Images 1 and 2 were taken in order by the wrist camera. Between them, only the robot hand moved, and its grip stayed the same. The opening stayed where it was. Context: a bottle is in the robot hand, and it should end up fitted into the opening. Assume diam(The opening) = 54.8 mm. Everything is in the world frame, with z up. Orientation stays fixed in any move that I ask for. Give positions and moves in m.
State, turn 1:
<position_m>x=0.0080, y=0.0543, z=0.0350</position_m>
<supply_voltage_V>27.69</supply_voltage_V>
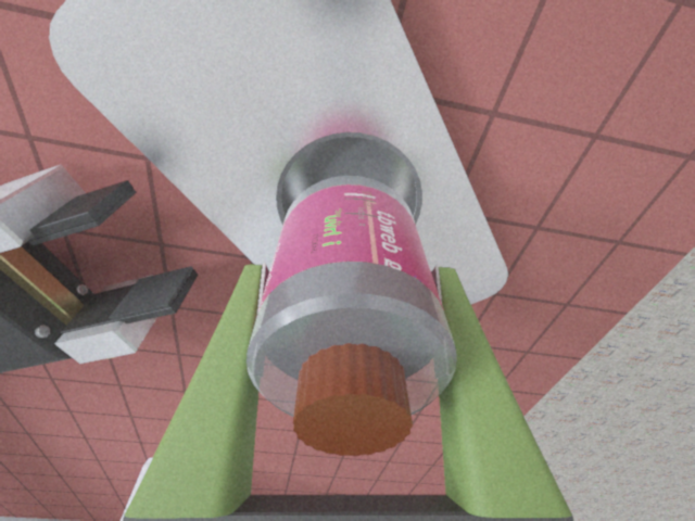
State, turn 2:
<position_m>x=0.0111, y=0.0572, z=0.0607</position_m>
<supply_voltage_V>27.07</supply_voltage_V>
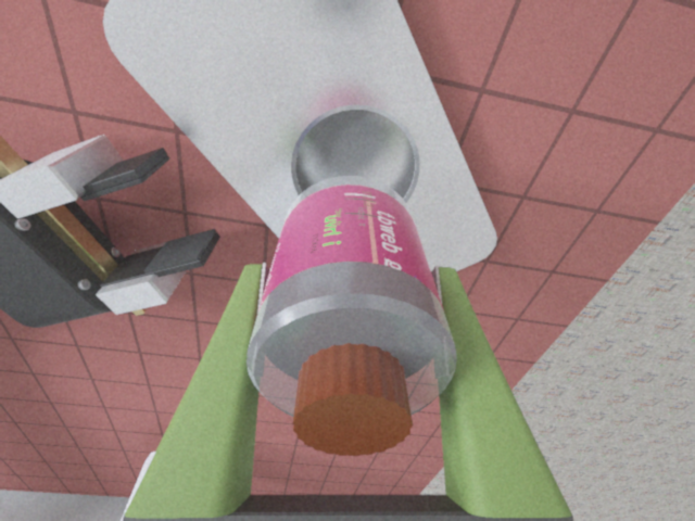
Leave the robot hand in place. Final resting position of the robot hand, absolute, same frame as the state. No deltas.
x=0.0111, y=0.0572, z=0.0607

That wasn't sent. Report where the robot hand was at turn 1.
x=0.0080, y=0.0543, z=0.0350
